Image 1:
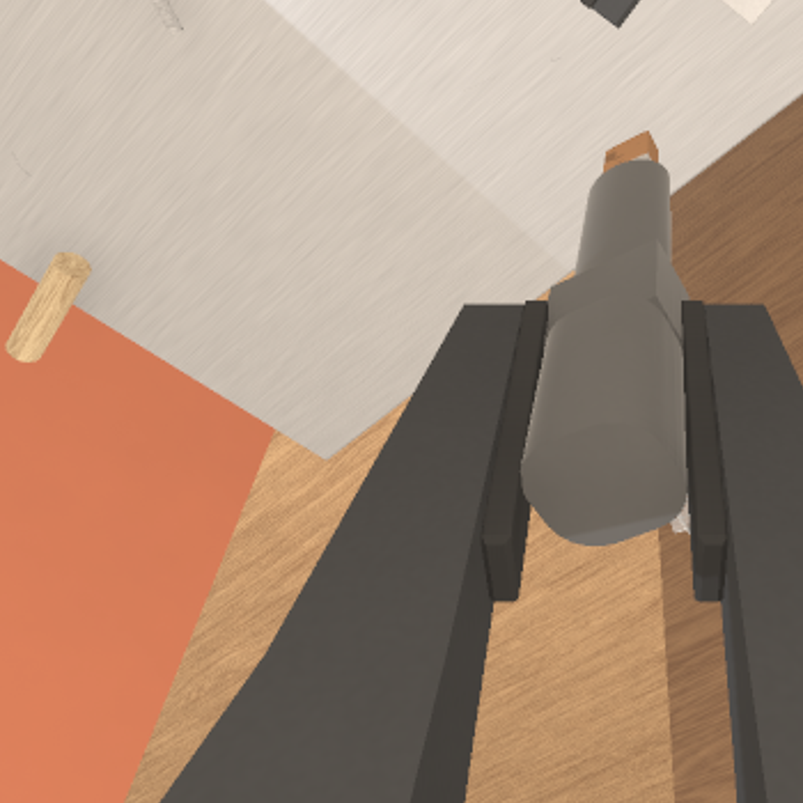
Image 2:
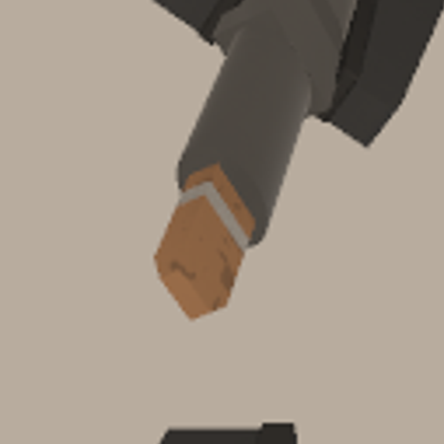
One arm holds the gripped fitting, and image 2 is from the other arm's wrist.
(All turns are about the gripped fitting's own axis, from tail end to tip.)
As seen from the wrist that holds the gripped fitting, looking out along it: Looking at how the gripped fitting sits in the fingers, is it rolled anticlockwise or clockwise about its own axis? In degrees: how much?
anticlockwise, 27.3°
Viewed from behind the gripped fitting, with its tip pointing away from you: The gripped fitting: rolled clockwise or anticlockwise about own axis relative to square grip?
anticlockwise
